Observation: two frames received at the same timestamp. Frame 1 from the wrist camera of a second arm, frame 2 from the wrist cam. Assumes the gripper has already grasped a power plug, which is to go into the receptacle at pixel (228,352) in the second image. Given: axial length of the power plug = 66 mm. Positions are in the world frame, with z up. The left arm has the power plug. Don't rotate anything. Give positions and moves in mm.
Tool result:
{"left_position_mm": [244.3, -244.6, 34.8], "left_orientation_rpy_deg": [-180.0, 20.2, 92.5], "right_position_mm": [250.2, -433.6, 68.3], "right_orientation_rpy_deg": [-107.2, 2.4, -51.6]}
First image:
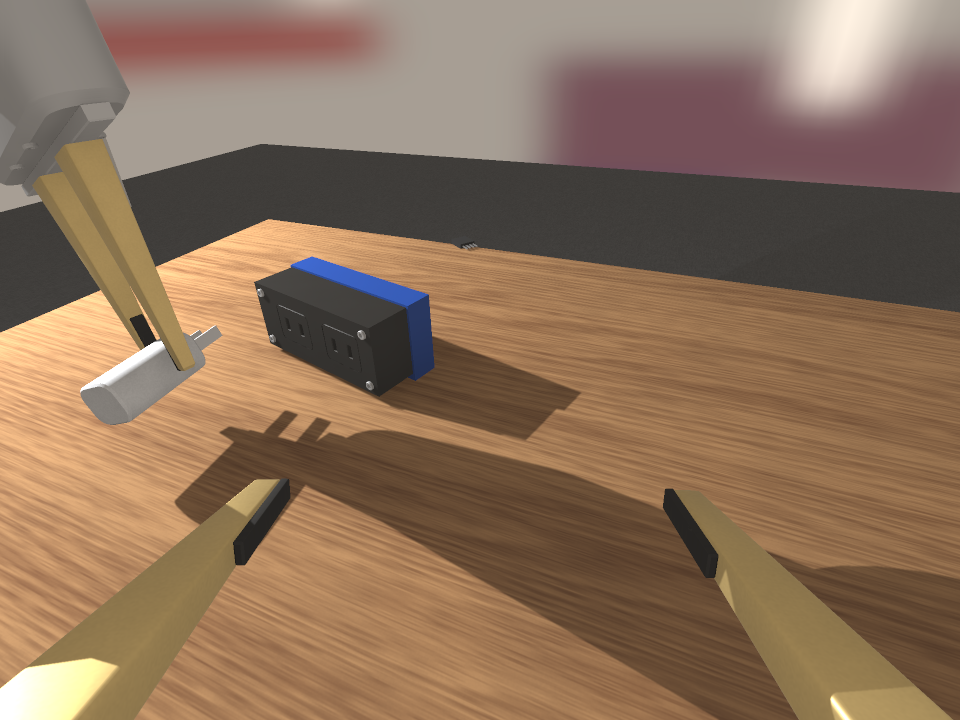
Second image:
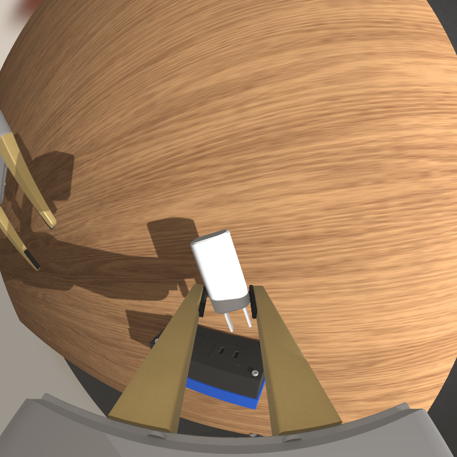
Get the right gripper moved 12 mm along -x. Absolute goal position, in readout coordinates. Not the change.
[238.2, -433.6, 68.3]
